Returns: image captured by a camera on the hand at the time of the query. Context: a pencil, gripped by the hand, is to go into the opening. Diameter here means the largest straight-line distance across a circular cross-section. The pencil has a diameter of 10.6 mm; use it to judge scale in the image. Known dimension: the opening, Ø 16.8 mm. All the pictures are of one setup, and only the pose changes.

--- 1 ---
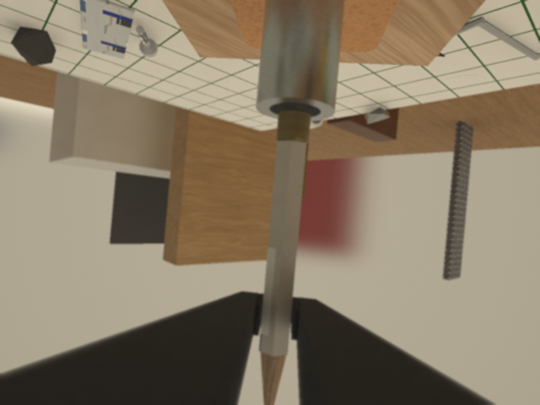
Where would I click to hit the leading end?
[294, 112]
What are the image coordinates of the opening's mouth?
[294, 110]

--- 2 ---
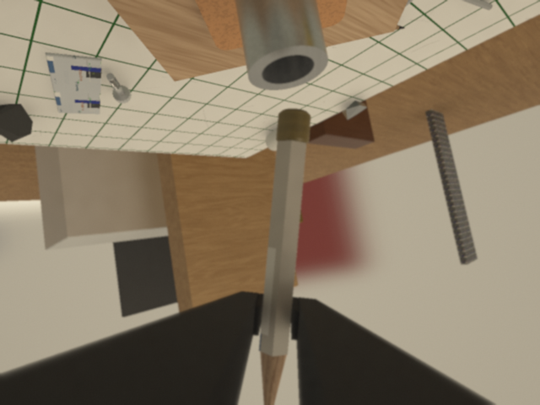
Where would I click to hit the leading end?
[294, 112]
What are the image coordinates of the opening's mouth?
[287, 70]

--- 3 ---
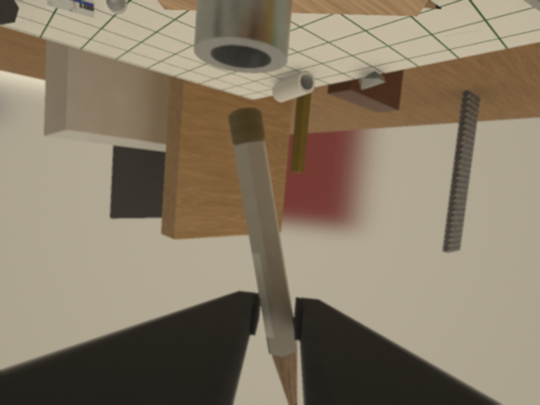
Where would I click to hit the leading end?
[244, 111]
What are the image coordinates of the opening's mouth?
[241, 57]

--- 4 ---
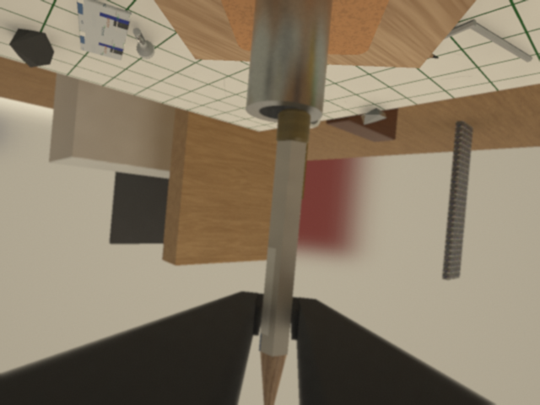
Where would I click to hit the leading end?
[294, 112]
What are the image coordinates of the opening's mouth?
[283, 113]

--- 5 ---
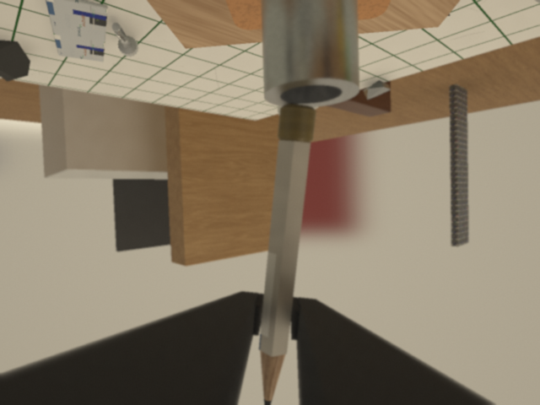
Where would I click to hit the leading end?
[298, 106]
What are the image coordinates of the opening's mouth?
[310, 95]

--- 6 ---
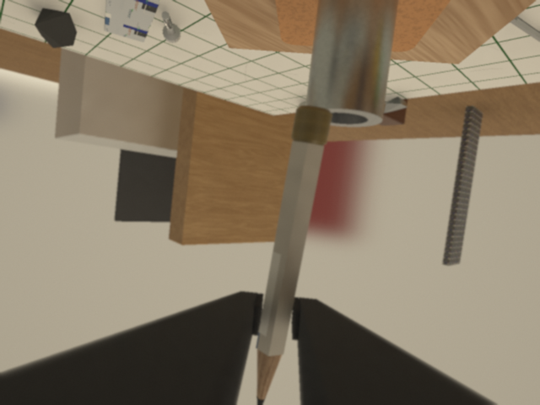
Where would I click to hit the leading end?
[314, 108]
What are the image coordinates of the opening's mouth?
[342, 118]

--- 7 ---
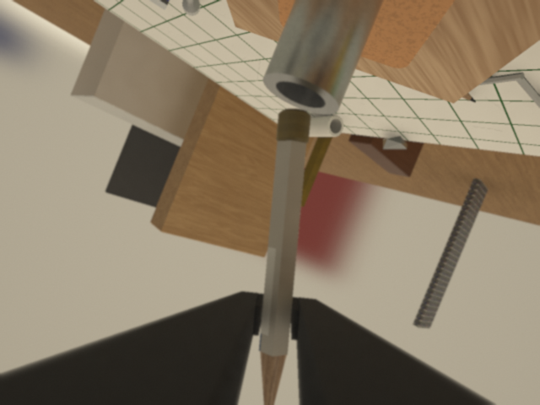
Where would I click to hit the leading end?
[294, 112]
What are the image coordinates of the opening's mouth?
[300, 95]

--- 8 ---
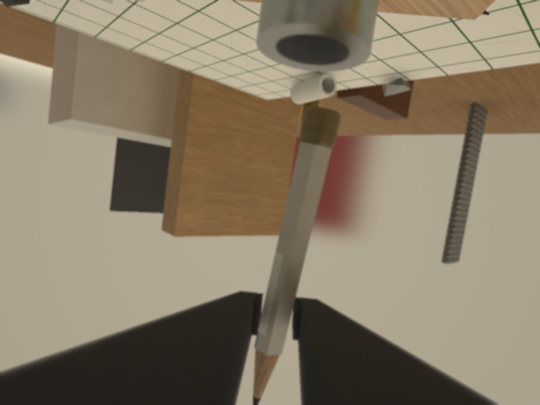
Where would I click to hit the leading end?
[324, 110]
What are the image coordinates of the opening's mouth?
[312, 51]
